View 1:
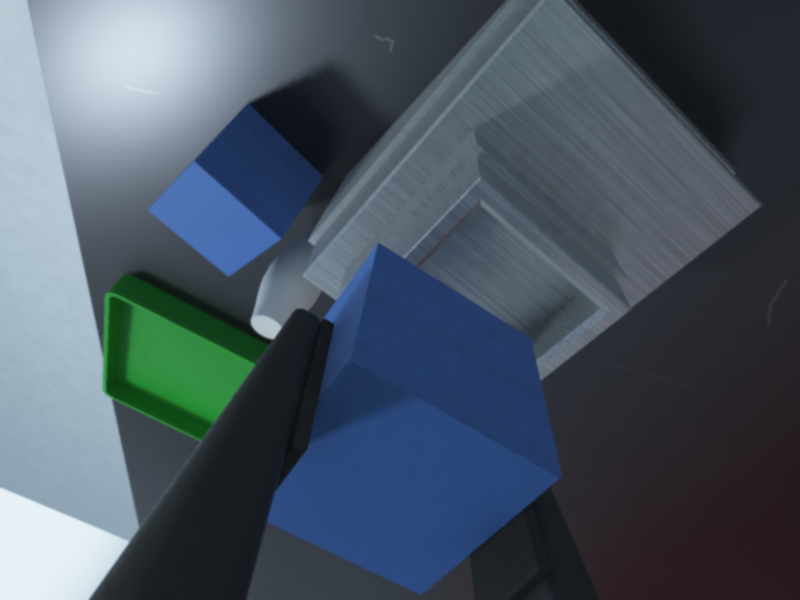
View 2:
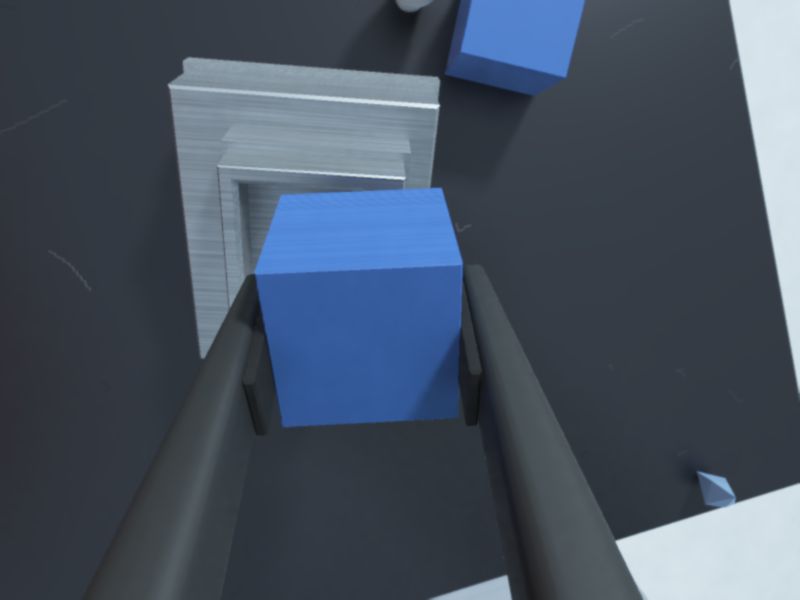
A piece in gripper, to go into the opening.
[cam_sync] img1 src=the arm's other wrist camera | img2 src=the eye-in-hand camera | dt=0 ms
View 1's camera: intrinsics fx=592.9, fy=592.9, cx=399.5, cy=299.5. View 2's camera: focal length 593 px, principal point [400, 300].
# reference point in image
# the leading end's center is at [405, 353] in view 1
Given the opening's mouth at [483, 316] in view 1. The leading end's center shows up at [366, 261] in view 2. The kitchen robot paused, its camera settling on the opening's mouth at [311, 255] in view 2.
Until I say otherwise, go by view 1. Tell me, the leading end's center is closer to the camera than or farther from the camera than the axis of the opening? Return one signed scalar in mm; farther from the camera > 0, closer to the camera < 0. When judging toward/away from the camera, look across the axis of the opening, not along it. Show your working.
View 1: leading end at [405, 353], opening at [483, 316]
View 2: leading end at [366, 261], opening at [311, 255]
Let g be the gap along the axis, d the offset away from view 1's camera, and s the offset to the right in view 1
s ≈ -17.4 mm
In view 1 it looks 6.0 mm out along the axis: 0.53 g + 0.84 d + 0.1 s = 6.0
In view 2 it looks -1.2 mm out along the axis: 0.47 g - 0.54 d + 0.7 s = -1.2
Solving: g = 19.7 mm, d = -3.2 mm
Final answer: -3.2
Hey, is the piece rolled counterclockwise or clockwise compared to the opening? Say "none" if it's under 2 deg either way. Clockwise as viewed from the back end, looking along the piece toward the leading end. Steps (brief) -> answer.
Across its leading end, its midline runs from [329, 309] to [475, 394]
Matched to the opening, that would run from [335, 302] to [469, 400]
So it's rolled about 6° counterclockwise
Final answer: Counterclockwise
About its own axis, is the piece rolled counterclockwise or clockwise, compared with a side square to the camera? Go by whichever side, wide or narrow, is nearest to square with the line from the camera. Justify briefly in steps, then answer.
Across its leading end, its midline runs from [329, 309] to [475, 394]
Square to the camera, that would run from [317, 344] to [492, 362]
So it's rolled about 29° clockwise
Final answer: Clockwise
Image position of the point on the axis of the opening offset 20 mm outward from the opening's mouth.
[489, 367]
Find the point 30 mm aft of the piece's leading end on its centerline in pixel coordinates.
[394, 459]
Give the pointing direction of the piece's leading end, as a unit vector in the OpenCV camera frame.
[0.07, -0.50, 0.86]
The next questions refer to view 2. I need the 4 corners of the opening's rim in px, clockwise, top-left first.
[237, 184], [385, 194], [376, 316], [245, 310]
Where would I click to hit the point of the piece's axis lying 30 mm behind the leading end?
[365, 330]
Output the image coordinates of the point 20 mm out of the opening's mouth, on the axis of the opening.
[304, 291]
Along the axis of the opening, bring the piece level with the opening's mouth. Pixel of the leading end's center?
[367, 228]
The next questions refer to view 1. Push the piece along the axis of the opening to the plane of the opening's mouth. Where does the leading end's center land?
[409, 305]
